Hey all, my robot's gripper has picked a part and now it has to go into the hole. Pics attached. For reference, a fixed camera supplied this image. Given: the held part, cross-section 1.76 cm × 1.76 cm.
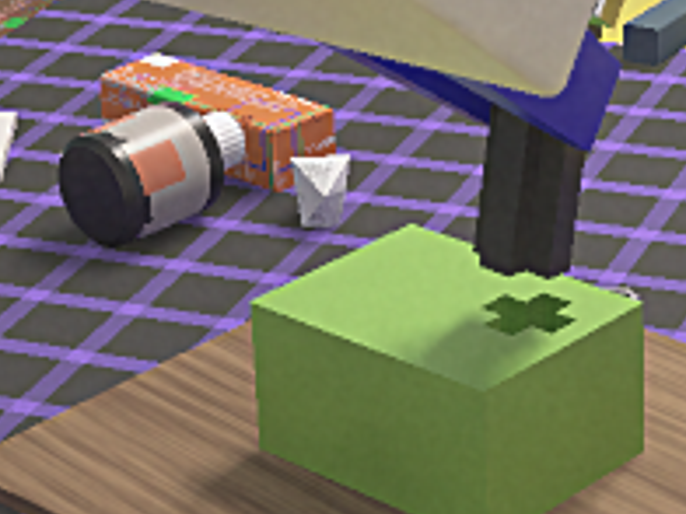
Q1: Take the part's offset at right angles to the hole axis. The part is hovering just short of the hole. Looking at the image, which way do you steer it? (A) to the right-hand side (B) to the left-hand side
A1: A
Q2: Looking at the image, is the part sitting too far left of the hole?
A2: Yes
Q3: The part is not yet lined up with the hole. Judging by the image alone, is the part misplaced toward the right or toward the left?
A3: Toward the left
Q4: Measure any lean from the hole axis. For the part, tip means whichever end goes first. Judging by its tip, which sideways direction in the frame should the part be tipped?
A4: Right
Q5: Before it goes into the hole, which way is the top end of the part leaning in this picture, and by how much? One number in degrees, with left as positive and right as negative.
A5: -8°
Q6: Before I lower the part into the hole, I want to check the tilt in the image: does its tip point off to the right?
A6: No
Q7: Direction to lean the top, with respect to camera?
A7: Toward the camera.
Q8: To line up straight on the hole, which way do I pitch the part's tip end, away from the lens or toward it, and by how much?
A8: Away from the lens, 5°
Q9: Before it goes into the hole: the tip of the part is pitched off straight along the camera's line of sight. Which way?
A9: Toward the lens
